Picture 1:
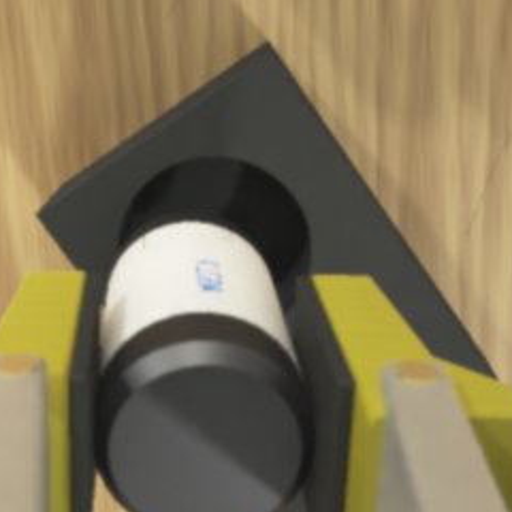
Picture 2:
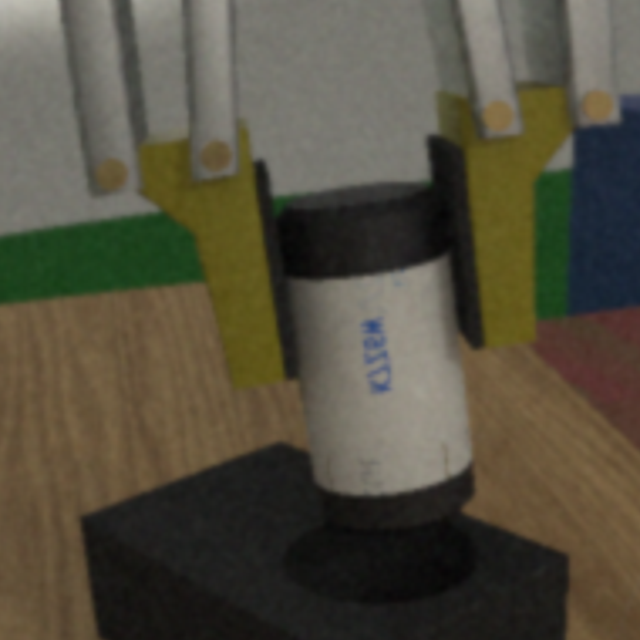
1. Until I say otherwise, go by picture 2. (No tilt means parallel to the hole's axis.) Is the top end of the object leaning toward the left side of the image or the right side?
Left side
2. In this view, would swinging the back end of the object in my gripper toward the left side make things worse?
Yes
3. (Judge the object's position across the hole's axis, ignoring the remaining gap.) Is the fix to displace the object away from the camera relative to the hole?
No
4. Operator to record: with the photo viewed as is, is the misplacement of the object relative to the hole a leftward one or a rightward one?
Rightward
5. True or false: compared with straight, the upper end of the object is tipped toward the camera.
False
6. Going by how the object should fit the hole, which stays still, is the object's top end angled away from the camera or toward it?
The top end is angled 3.0 degrees away from the camera.
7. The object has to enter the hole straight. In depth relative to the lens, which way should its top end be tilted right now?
Toward the lens
